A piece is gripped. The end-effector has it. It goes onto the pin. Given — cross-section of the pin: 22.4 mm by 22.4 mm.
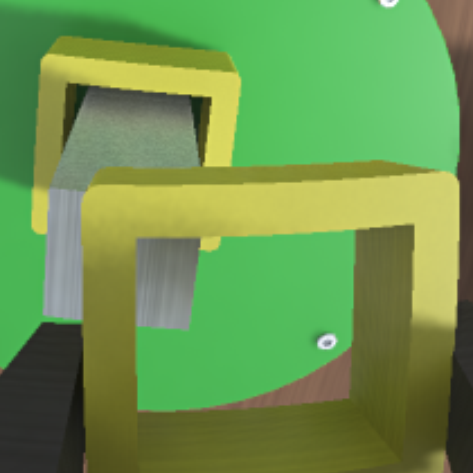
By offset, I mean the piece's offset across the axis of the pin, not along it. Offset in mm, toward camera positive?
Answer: -2.8 mm
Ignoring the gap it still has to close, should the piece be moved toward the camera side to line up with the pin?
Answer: Yes
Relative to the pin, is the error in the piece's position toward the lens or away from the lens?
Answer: Away from the lens
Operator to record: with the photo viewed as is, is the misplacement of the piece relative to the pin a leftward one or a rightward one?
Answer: Rightward
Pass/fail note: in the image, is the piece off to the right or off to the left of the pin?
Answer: Off to the right
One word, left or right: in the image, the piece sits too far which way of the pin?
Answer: right
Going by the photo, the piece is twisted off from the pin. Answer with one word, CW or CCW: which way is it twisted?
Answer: CCW
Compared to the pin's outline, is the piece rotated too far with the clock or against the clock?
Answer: against
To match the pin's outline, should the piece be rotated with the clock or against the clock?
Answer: with
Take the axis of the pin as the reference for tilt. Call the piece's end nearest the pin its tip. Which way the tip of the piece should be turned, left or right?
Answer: It should be turned to the right.
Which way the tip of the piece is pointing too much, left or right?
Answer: It points too much to the left.
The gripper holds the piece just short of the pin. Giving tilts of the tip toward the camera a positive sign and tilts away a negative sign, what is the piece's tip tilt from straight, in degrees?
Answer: -16.0°
